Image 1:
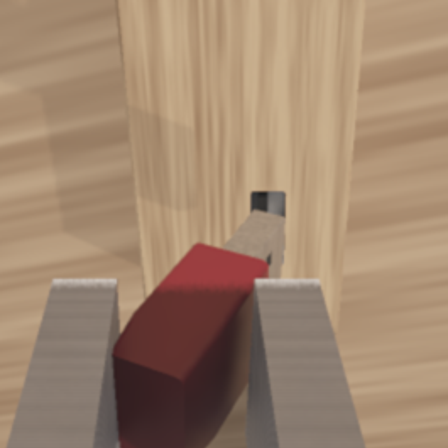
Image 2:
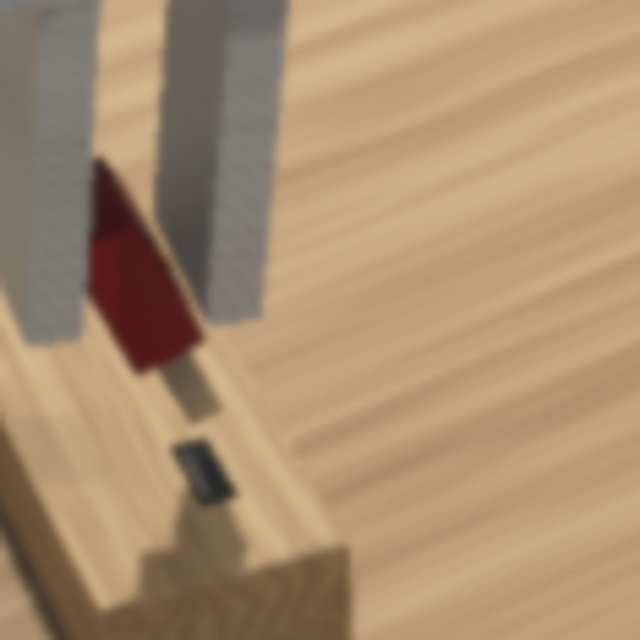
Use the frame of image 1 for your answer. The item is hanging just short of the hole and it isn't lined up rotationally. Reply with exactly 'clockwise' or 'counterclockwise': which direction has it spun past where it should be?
clockwise

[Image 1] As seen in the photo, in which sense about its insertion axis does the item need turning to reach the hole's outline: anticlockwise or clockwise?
anticlockwise

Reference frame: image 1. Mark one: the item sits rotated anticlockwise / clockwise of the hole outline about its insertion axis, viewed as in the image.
clockwise

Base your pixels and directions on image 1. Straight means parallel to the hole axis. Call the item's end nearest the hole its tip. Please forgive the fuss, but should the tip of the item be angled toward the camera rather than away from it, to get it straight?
No

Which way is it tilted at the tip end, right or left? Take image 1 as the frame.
right

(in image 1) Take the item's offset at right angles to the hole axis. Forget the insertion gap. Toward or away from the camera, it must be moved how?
Away from the camera
